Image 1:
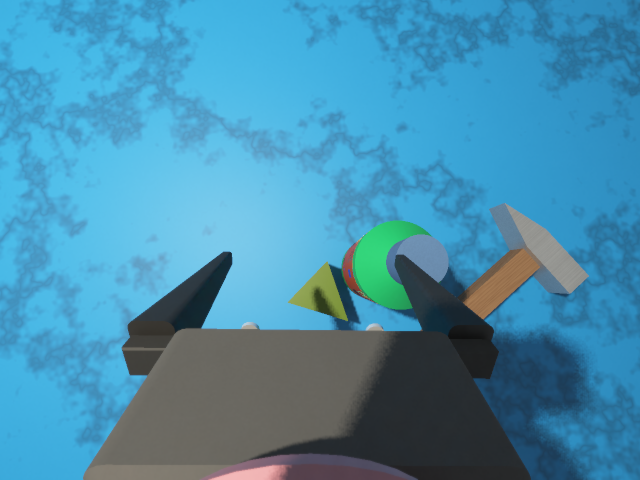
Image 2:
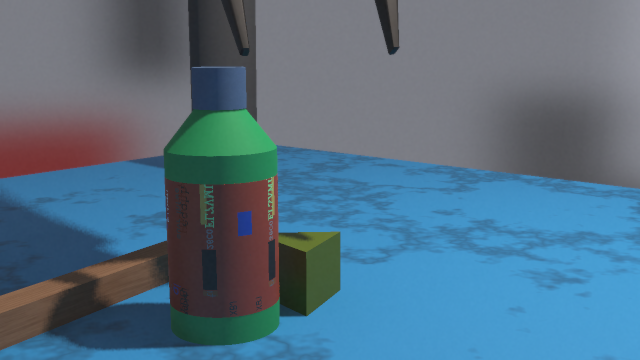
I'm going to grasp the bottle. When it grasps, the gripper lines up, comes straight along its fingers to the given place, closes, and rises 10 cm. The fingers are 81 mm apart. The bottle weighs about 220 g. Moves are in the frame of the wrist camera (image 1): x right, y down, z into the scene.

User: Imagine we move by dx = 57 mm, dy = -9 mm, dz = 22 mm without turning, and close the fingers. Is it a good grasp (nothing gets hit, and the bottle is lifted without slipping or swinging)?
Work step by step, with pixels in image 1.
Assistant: Open fingertips: (343, 238) and (484, 241)
Their height above the table: 128 mm
Way in: clear.
The fingers overlap it by 16 mm from their tips.
Width at the pads: 27 mm
Once gripped, the pads press on it head-on.
Weight: about 220 g
Center of mass: (384, 266)
The pads can hold that.
Answer: Yes

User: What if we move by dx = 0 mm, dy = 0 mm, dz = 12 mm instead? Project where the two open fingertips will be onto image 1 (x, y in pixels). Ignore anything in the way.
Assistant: (238, 256) and (389, 258)

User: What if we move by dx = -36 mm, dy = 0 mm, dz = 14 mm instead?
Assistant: (172, 256) and (322, 258)

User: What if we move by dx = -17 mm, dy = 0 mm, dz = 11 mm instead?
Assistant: (206, 255) and (357, 258)

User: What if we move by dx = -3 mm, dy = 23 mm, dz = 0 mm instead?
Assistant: (226, 304) and (389, 306)
